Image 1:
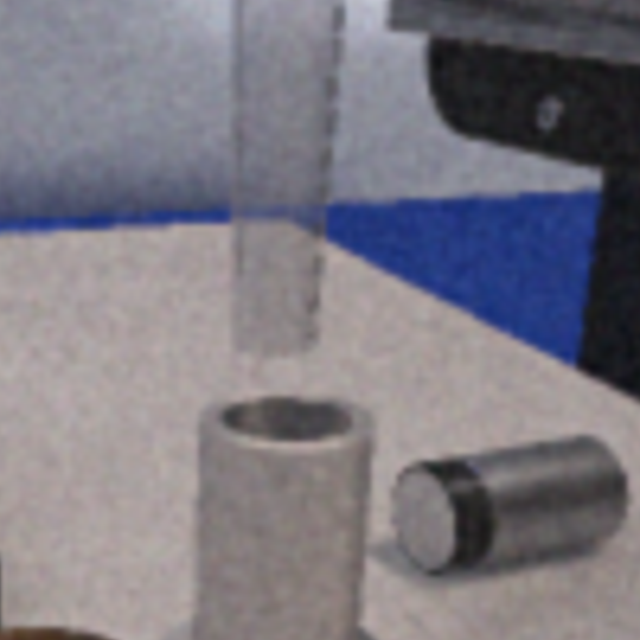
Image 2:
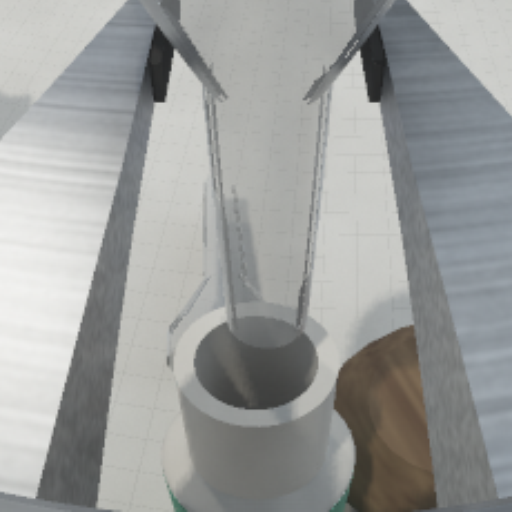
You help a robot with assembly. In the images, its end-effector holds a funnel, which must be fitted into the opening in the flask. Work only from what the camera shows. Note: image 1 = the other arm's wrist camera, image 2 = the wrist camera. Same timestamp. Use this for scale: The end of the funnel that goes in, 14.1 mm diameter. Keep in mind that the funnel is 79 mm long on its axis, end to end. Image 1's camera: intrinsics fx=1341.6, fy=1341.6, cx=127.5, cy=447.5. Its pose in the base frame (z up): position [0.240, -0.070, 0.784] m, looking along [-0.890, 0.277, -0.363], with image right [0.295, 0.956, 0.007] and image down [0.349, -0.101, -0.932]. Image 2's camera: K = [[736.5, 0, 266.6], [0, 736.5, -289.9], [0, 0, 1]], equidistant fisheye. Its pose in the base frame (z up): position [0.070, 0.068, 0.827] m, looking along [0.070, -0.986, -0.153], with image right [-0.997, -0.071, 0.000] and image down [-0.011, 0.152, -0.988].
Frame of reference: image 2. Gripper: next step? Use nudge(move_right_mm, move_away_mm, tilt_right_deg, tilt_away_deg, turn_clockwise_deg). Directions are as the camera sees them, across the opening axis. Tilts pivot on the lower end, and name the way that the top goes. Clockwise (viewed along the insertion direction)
nudge(-1.7, -1.7, 0, 0, 0)
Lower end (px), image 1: (273, 345)
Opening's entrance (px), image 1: (286, 418)
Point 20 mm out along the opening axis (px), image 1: (293, 280)
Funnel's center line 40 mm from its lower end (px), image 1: (288, 44)
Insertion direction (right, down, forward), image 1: [-0.01, 0.93, 0.36]
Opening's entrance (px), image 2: (256, 361)
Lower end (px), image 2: (267, 318)
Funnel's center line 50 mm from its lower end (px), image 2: (267, 57)
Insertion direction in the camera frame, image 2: [0.00, 0.99, 0.15]
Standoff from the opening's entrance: 1.1 cm
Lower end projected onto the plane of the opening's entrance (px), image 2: (267, 352)
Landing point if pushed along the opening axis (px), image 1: (270, 416)
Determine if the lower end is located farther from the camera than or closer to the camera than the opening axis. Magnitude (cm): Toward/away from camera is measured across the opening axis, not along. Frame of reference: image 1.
Farther, 0.1 cm
